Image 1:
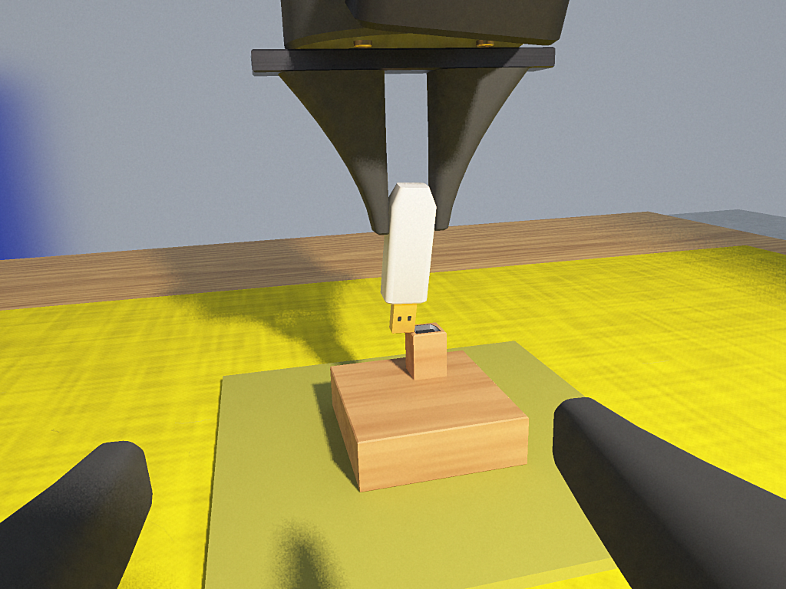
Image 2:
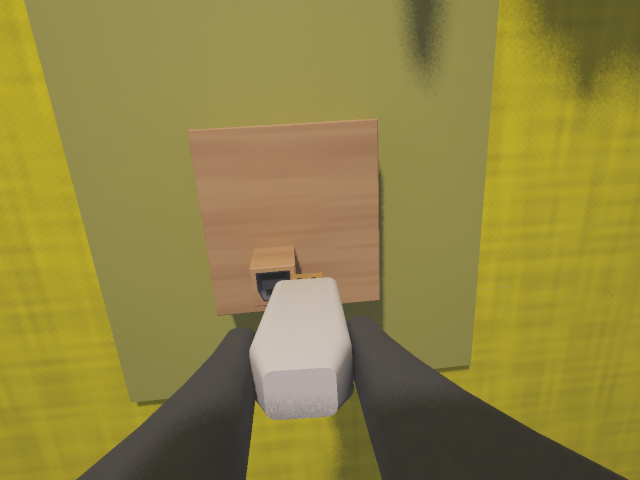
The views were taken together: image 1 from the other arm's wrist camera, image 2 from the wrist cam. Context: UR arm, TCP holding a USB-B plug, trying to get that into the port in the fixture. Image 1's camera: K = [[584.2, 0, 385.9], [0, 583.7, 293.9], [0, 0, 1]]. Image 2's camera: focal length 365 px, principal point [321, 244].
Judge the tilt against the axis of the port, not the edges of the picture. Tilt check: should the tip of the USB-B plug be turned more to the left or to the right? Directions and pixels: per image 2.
left

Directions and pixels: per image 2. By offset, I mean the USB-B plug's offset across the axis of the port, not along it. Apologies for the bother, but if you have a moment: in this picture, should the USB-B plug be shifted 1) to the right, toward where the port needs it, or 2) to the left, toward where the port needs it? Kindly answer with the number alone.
2

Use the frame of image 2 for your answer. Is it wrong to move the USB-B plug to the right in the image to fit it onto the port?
Yes

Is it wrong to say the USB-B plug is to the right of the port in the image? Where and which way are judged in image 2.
No

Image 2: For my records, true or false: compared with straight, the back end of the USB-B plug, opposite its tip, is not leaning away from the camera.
True

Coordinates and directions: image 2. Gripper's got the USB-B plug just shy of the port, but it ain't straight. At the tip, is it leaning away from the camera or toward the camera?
Away
